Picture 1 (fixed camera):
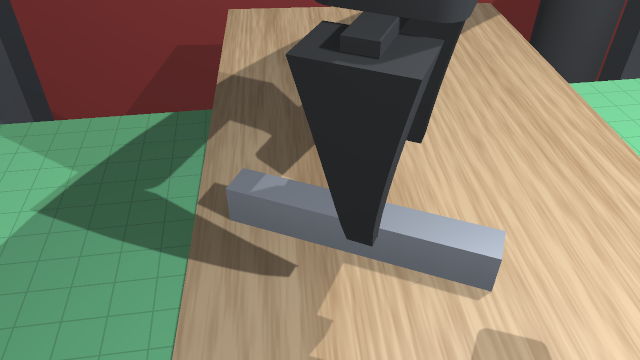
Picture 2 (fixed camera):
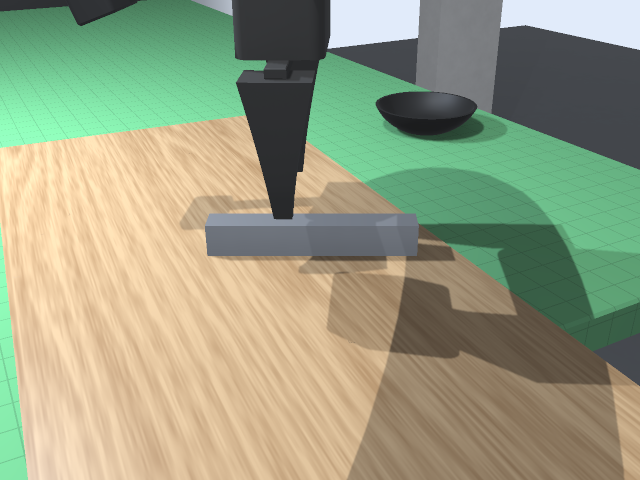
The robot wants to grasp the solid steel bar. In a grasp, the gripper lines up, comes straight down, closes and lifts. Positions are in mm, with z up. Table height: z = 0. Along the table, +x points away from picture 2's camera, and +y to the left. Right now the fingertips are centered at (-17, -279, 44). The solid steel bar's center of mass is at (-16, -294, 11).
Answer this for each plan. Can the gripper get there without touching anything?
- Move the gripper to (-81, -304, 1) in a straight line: No
